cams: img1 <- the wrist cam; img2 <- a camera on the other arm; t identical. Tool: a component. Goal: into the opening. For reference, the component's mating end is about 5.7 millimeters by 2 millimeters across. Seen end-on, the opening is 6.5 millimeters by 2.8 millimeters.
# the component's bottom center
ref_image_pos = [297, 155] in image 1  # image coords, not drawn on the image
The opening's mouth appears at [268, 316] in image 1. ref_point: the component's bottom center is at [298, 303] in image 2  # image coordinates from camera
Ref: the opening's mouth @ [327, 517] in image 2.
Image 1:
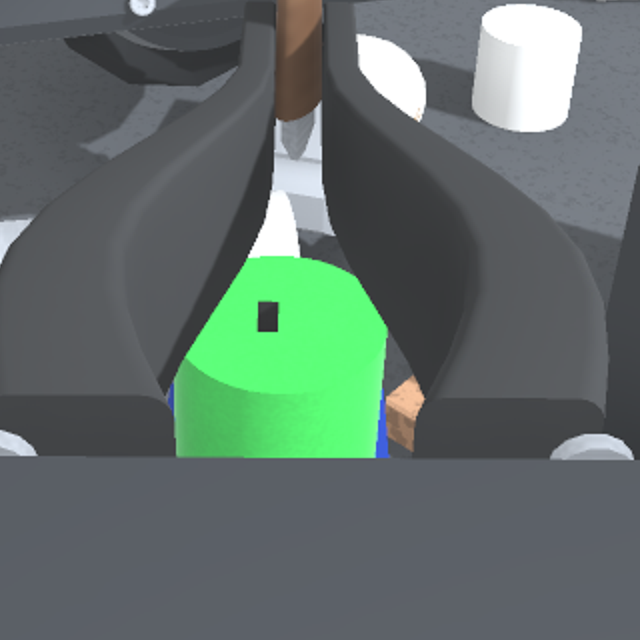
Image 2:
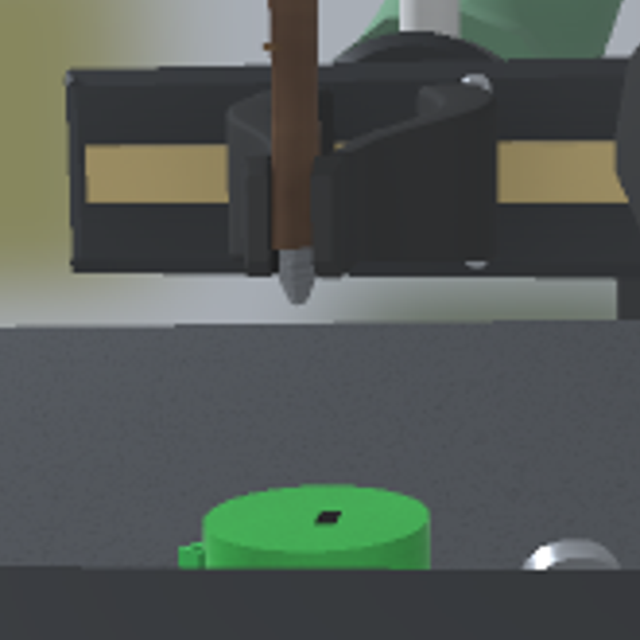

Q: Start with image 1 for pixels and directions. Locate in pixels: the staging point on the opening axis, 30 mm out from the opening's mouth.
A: [273, 124]
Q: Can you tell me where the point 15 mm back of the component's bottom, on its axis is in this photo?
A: [299, 43]
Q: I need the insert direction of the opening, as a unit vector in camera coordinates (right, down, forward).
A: [-0.05, 0.84, 0.55]
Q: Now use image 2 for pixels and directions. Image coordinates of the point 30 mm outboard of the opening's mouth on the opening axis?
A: [318, 282]
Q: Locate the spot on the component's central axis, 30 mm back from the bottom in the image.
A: [294, 64]
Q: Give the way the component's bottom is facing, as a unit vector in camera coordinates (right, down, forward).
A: [0.02, 0.99, 0.12]
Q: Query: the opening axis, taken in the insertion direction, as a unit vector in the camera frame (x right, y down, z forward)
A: [0.04, 0.99, 0.10]
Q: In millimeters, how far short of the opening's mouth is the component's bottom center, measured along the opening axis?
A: 27.0 mm
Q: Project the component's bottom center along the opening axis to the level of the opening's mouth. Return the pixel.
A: [307, 512]
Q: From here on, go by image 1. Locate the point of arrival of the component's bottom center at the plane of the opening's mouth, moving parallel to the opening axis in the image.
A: [290, 327]
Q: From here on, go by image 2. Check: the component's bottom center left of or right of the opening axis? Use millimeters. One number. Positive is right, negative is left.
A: -2.6
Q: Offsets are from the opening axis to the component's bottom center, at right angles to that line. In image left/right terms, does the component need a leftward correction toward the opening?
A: No
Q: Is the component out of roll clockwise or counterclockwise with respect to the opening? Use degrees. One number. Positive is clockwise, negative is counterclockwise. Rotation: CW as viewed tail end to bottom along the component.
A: 22
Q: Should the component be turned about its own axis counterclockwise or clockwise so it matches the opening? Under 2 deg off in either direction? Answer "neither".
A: counterclockwise
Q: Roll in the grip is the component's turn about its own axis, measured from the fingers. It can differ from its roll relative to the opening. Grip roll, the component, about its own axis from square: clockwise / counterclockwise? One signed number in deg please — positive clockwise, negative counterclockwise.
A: 22
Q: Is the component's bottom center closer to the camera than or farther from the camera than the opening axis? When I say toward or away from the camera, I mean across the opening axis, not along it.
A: farther
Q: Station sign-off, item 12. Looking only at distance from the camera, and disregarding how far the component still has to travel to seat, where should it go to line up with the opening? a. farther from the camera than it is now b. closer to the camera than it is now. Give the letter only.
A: b
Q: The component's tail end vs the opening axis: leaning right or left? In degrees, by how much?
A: right, 1 deg
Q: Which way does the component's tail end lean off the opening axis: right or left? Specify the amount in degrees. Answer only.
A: right, 1 deg
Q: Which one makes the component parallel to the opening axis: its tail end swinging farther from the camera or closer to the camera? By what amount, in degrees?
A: farther, 1 deg
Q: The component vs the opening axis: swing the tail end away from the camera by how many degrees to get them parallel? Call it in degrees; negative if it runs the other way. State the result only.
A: 1
